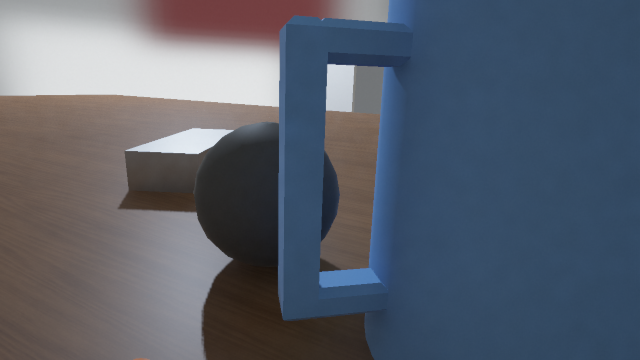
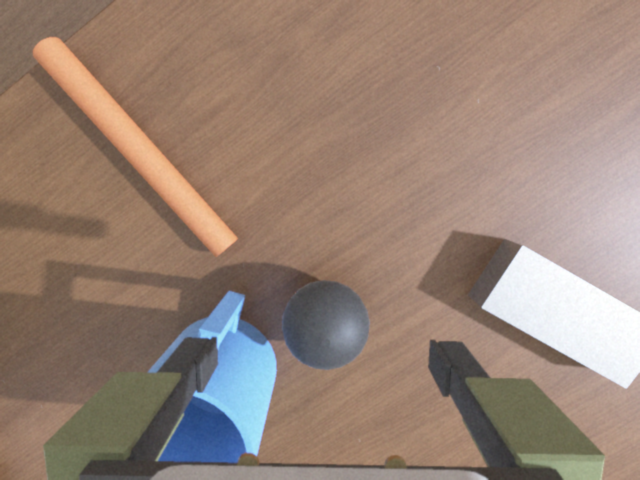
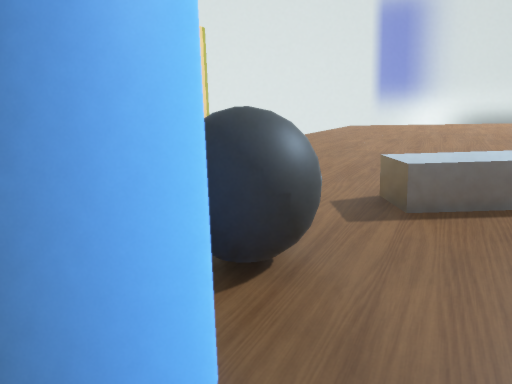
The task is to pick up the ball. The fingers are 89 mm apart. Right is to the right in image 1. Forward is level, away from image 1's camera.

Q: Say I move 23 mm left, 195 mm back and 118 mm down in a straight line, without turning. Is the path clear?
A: Yes
